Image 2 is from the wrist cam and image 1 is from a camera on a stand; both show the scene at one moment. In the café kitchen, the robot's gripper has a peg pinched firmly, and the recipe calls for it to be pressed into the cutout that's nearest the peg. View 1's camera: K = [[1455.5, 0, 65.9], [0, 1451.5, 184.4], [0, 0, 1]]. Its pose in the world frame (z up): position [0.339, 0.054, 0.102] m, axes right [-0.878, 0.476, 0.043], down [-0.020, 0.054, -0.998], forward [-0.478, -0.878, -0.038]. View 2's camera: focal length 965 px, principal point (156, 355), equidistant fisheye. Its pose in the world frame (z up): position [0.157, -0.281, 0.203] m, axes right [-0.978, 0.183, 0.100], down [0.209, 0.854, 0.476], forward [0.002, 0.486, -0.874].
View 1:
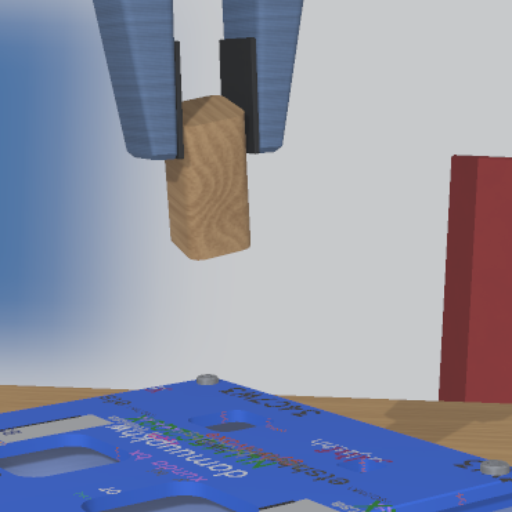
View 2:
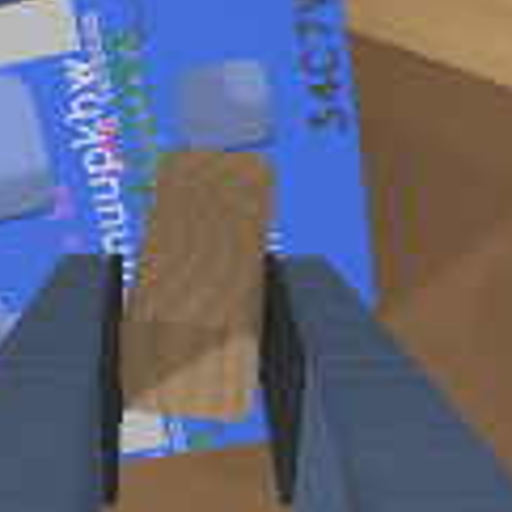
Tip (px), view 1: (210, 241)
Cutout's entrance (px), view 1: (230, 420)
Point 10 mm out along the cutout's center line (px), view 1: (229, 380)
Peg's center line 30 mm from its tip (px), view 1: (203, 125)
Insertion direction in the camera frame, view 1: [0.05, 1.00, 0.09]
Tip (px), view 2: (217, 197)
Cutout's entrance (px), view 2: (225, 108)
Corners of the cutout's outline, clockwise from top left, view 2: (170, 71), (264, 56), (277, 144), (187, 159)
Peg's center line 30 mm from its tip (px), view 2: (190, 350)
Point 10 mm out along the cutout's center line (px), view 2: (229, 123)
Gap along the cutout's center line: 44 mm
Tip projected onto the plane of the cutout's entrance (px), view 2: (203, 114)
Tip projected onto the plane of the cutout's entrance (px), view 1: (217, 423)

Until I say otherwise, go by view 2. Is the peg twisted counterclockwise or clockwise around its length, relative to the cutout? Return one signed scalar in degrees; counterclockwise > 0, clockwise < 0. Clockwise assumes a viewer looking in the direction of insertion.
-11

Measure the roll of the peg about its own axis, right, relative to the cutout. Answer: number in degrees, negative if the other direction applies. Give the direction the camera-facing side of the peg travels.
+11

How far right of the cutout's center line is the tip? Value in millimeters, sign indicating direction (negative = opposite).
-4

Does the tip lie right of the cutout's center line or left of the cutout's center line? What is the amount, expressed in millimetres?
Left, 4 mm

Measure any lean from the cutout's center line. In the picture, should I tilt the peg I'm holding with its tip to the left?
Yes

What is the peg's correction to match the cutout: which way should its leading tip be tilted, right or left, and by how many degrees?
Left, 12 degrees

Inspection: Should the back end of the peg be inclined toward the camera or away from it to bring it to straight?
The back end should be inclined 15° toward the camera.

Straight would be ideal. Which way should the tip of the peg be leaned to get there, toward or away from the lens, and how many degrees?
Away from the lens, 15°

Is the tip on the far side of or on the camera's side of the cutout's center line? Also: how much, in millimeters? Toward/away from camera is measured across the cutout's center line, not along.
0 mm

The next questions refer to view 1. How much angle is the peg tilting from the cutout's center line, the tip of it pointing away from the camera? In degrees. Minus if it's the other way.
+19

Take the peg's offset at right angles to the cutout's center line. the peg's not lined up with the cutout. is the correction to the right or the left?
to the right
